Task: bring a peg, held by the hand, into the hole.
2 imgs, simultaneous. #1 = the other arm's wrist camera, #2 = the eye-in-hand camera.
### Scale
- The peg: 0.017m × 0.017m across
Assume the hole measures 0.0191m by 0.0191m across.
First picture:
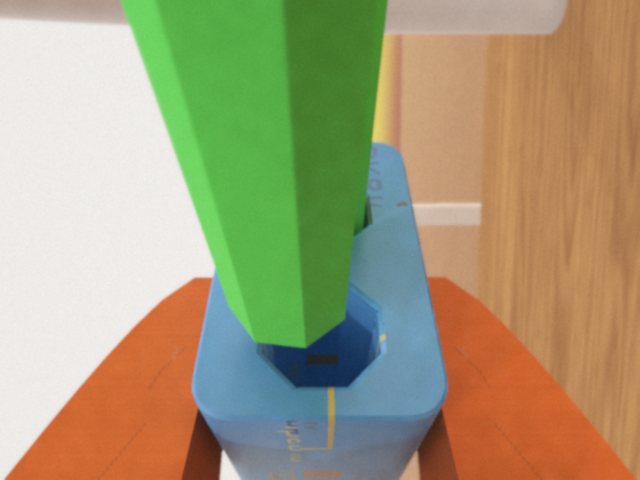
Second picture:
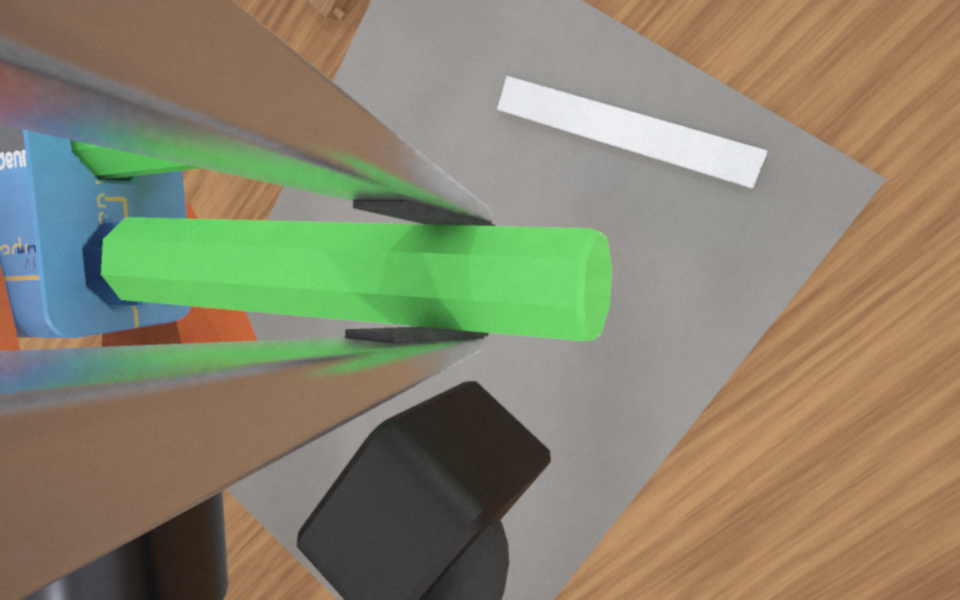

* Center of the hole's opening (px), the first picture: (321, 328)
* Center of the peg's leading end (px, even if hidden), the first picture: (290, 294)
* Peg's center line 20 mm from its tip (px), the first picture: (281, 206)
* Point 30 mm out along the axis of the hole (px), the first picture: (322, 193)
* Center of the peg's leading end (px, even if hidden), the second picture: (134, 259)
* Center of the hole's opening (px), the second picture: (125, 264)
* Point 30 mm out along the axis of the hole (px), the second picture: (229, 259)
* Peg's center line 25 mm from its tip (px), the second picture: (225, 264)
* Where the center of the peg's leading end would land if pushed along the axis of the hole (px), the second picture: (106, 260)
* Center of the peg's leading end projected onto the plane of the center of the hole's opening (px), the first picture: (293, 323)
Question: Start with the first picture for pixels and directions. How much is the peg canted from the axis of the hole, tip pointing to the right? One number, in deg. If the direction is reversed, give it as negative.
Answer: 0
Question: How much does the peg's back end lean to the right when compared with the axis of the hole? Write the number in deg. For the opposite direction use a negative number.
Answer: 0
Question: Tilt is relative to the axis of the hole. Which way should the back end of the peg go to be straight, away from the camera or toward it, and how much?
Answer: Away from the camera, 4 degrees.
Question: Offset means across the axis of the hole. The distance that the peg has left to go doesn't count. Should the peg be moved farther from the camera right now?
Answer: No
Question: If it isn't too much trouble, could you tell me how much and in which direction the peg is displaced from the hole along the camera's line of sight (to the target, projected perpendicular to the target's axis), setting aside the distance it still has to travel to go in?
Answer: 1.3 mm away from the camera
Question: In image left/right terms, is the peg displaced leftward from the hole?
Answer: Yes
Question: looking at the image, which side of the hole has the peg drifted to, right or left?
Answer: left
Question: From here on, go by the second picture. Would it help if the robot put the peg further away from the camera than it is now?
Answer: Yes
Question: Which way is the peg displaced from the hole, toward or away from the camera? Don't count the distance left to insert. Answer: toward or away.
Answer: toward
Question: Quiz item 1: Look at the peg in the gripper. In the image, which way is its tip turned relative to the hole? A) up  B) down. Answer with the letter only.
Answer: A
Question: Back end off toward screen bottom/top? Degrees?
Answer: Toward screen bottom, 4°
